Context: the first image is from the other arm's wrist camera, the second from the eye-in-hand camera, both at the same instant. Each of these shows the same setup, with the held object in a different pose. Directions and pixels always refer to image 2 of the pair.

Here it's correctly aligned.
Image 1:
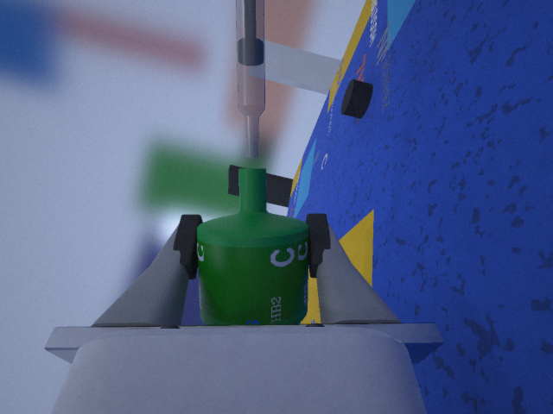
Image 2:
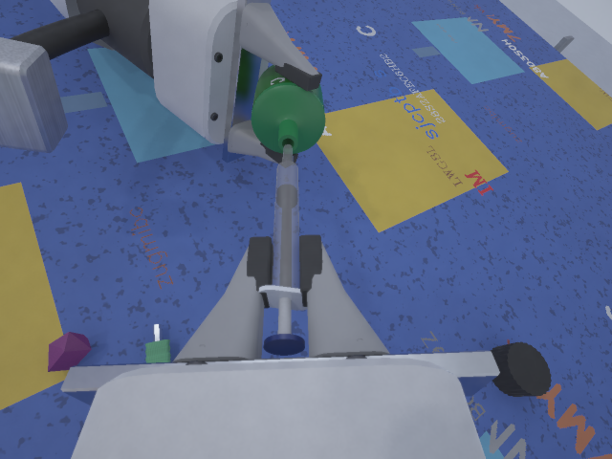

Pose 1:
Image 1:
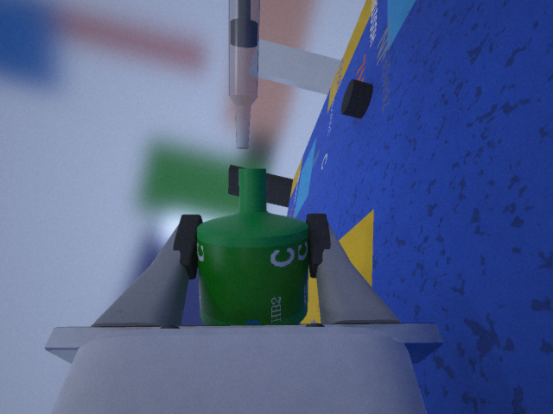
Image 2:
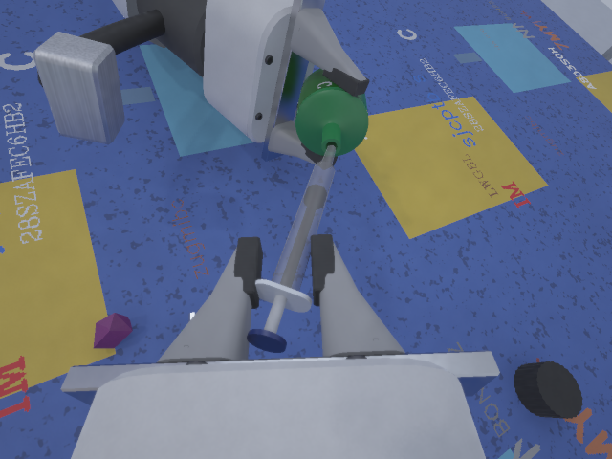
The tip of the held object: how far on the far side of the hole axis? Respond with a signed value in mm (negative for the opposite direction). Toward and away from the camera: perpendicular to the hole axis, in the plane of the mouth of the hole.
-3.6
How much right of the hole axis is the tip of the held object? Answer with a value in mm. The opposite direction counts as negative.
+0.1
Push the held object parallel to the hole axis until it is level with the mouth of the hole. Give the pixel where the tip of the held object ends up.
(331, 140)
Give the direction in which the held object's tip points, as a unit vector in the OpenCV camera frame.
[0.24, -0.72, 0.65]

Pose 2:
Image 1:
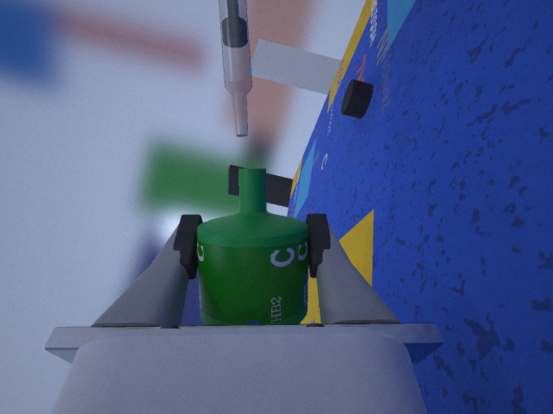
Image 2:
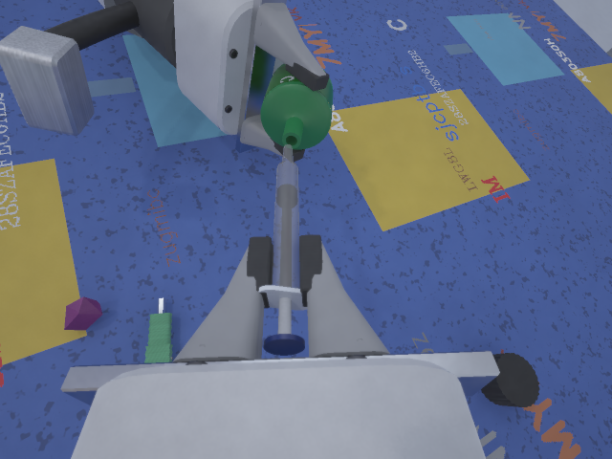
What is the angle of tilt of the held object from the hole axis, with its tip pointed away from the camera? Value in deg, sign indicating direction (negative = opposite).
+3
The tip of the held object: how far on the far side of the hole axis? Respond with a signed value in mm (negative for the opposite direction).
-3.5
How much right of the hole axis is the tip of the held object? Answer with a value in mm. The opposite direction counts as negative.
-1.0
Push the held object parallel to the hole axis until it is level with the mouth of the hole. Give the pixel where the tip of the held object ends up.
(290, 134)
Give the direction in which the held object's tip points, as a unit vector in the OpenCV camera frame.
[-0.03, -0.74, 0.68]

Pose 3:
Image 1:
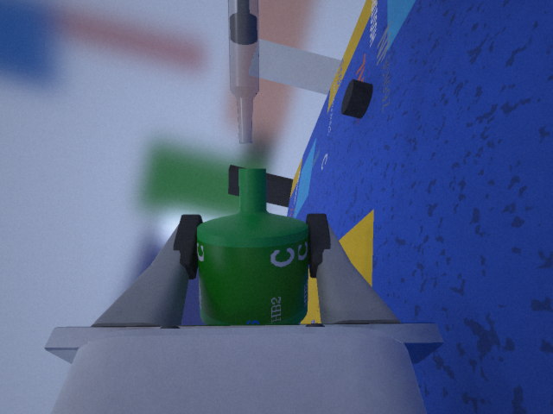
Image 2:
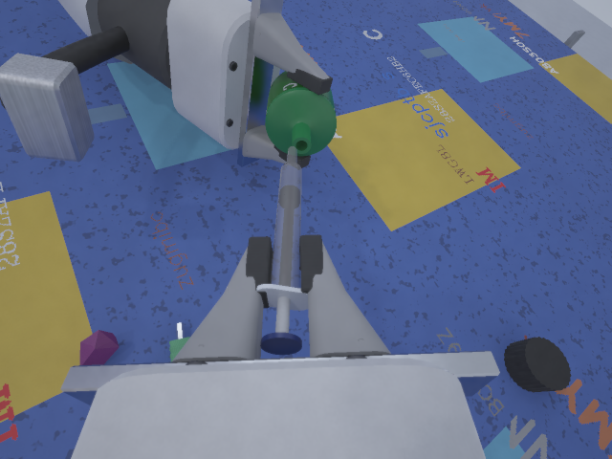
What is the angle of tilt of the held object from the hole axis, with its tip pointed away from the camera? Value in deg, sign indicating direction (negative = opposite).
0
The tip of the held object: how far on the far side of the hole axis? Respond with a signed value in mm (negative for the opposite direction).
-2.9
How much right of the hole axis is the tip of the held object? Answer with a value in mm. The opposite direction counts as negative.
-4.6
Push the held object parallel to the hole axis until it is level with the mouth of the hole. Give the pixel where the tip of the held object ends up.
(292, 140)
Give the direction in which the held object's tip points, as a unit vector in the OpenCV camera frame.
[0.00, -0.72, 0.69]

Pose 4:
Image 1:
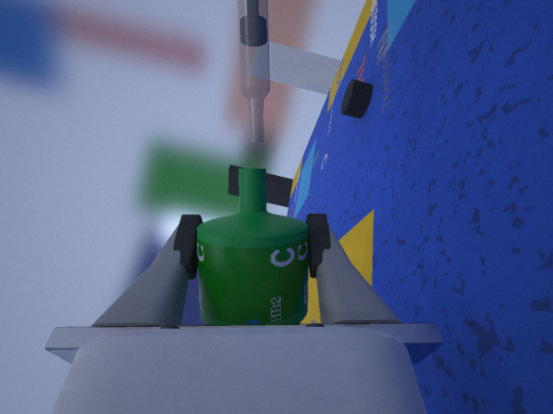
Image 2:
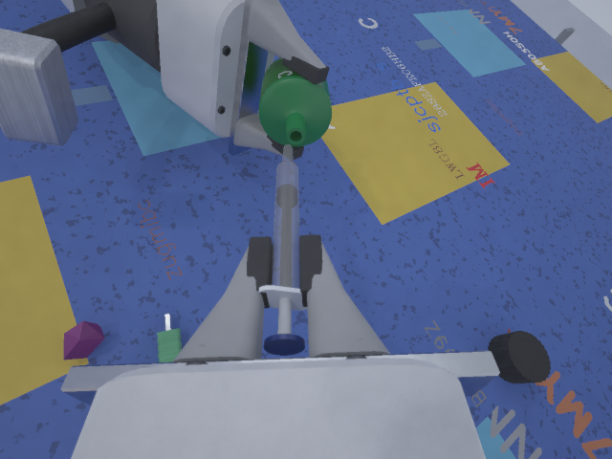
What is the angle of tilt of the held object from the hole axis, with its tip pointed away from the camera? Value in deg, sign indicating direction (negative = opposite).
+1
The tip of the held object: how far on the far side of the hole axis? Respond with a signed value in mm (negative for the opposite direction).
+1.0
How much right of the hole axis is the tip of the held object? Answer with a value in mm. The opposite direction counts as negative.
-4.0
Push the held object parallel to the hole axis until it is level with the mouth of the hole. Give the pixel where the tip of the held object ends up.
(288, 138)
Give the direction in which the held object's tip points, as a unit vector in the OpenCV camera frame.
[-0.03, -0.74, 0.68]
